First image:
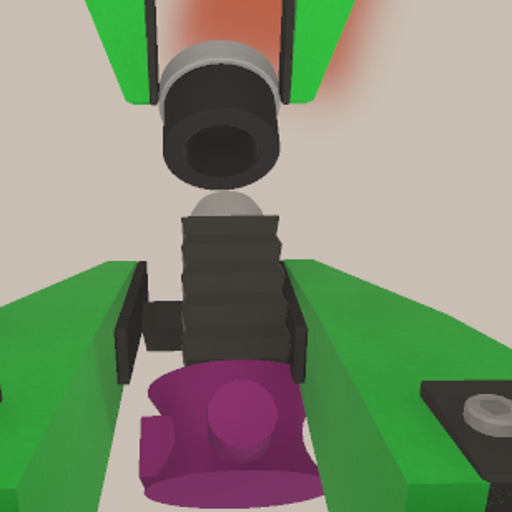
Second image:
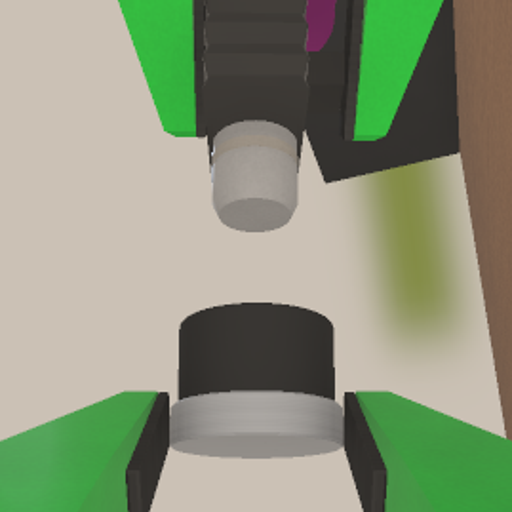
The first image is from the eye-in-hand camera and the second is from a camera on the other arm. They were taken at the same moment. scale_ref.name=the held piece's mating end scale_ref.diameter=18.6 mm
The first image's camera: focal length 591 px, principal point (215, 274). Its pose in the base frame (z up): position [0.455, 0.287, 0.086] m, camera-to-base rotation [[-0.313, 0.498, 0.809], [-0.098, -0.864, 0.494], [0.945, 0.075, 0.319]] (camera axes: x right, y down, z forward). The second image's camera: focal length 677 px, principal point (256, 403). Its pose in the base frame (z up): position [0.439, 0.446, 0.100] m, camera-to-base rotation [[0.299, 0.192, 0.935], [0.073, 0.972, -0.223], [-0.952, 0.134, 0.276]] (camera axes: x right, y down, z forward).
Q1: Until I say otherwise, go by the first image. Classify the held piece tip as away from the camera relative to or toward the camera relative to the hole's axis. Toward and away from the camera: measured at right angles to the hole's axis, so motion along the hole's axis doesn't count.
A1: Toward

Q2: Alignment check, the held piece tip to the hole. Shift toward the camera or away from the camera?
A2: Away
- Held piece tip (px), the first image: (226, 210)
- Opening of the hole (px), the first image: (221, 153)
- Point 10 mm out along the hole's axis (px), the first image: (222, 181)
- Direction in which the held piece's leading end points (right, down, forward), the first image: [-0.03, -0.86, 0.52]
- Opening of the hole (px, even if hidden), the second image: (256, 328)
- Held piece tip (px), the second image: (254, 216)
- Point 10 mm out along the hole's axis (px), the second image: (256, 284)
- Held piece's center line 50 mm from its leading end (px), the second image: (255, 15)
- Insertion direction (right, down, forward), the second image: [0.00, 0.98, -0.20]
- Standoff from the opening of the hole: 23.6 mm
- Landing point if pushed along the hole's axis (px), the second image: (254, 321)
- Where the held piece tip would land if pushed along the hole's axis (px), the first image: (223, 141)
